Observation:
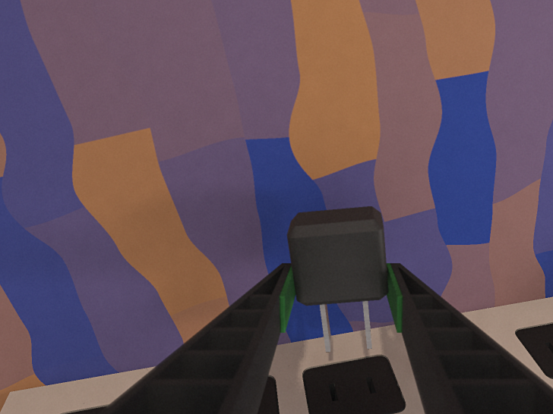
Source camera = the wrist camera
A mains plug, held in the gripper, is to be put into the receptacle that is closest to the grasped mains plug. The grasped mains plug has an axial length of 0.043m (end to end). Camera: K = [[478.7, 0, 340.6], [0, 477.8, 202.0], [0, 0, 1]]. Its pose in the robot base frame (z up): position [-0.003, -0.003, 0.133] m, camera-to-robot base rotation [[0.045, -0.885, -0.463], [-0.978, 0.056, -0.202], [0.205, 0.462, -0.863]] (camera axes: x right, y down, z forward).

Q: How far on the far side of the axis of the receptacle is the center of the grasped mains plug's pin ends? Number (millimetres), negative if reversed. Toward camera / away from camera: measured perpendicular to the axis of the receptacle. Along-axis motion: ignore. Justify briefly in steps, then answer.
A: Tip at [348, 344], receptacle at [352, 388]
Gap along the axis ≈ 19.2 mm
Pushed straight in, it lands at [350, 387]
Its miss has a component of 1.1 px away from the camera
Scale that way ≈ 2.47 px/mm
Offset = 1.1 / 2.47 = 0.4 mm
Answer: 0.4
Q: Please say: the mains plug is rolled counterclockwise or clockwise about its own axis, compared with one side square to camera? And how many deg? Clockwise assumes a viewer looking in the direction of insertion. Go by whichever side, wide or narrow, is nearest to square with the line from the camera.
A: 4° clockwise
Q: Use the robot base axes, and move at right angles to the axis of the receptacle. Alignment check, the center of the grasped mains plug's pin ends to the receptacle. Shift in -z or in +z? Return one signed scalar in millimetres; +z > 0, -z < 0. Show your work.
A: Move right ≈ 0.6 mm, along [0.08, -0.98, 0.20]
Move away from the camera ≈ -0.4 mm, along [0.02, -0.20, -0.98]
z: 0.6 × 0.2 + -0.4 × -0.98 = 0.5 mm
Answer: 0.5
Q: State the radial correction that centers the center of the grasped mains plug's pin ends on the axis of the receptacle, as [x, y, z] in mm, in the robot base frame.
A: [0.0, -0.5, 0.5]
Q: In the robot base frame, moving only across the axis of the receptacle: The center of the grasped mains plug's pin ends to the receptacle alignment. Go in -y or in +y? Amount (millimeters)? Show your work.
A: Move right ≈ 0.6 mm, along [0.08, -0.98, 0.20]
Move away from the camera ≈ -0.4 mm, along [0.02, -0.20, -0.98]
y: 0.6 × -0.98 + -0.4 × -0.2 = -0.5 mm
Answer: 0.5 mm -y
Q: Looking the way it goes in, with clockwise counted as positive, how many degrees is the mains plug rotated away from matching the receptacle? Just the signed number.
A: +12
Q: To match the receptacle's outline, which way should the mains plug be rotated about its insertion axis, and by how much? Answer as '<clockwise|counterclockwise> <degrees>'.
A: counterclockwise 12
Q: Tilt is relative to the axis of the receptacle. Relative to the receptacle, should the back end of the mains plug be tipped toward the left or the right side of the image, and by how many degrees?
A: Toward the right side, 4 degrees
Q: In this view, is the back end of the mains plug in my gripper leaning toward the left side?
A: Yes
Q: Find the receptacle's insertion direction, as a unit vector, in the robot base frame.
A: [-1.00, -0.08, 0.00]
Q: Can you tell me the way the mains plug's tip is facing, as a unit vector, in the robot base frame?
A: [-0.98, -0.11, 0.17]
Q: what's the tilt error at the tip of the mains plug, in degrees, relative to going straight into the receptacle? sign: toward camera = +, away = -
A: +9°
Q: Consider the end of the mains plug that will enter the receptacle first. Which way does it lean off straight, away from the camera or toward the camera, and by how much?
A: Toward the camera, 9°
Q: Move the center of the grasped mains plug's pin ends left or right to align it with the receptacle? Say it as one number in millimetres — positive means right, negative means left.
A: 0.6
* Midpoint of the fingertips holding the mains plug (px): [341, 277]
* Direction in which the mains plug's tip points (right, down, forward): [0.10, 0.94, 0.33]
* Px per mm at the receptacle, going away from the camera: 2.5
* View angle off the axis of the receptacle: 40°
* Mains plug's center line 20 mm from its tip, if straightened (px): [347, 294]
